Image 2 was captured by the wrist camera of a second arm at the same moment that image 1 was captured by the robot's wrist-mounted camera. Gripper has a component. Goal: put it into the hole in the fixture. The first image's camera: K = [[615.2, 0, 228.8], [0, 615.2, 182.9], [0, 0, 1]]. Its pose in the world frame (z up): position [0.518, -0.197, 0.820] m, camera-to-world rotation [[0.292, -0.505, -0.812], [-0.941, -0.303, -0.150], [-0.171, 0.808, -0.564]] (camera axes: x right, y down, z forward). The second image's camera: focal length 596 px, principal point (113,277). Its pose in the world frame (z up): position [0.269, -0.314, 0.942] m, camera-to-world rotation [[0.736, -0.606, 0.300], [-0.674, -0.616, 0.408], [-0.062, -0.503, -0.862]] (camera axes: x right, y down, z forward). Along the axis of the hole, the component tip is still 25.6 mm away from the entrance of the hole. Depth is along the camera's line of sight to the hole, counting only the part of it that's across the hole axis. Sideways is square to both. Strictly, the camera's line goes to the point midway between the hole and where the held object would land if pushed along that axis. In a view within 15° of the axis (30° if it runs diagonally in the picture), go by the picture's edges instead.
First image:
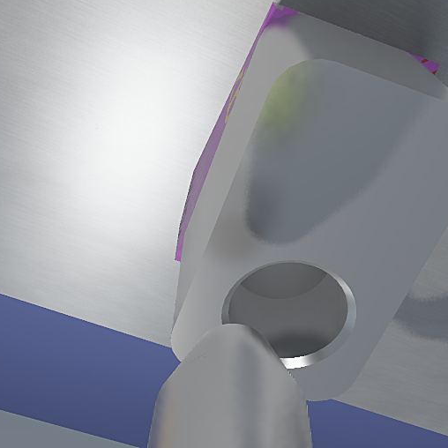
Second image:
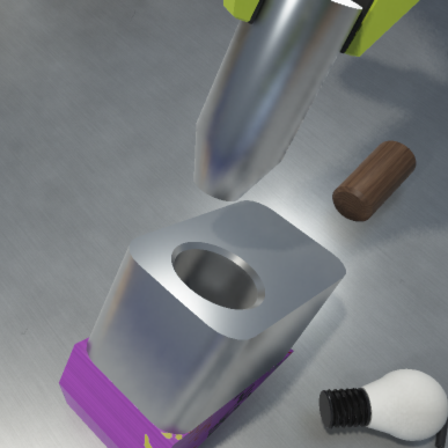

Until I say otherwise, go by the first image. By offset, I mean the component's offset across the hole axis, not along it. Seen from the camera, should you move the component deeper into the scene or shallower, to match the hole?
Deeper

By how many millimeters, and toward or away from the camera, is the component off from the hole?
10.7 mm toward the camera.

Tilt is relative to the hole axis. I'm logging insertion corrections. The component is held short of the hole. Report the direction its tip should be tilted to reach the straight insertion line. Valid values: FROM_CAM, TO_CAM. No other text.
TO_CAM

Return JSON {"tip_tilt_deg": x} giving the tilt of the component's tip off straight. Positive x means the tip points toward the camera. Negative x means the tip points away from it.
{"tip_tilt_deg": -2.2}
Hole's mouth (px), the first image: (288,316)
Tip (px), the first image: (233,354)
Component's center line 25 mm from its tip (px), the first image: (230,438)
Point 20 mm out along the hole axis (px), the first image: (295,368)
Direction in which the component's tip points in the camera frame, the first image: [0.03, -0.41, 0.91]
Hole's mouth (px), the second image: (218,273)
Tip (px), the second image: (216,187)
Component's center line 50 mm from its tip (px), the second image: (281,51)
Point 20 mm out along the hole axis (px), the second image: (242,231)
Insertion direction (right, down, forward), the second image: [-0.32, 0.74, 0.59]
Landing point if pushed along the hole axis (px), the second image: (188,243)
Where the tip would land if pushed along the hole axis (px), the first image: (232,289)

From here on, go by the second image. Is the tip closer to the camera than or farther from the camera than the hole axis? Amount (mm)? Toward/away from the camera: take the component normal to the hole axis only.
Farther, 10.0 mm

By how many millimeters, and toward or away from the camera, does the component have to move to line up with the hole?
10.0 mm toward the camera.

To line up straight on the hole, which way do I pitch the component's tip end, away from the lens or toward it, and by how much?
Away from the lens, 2.2°
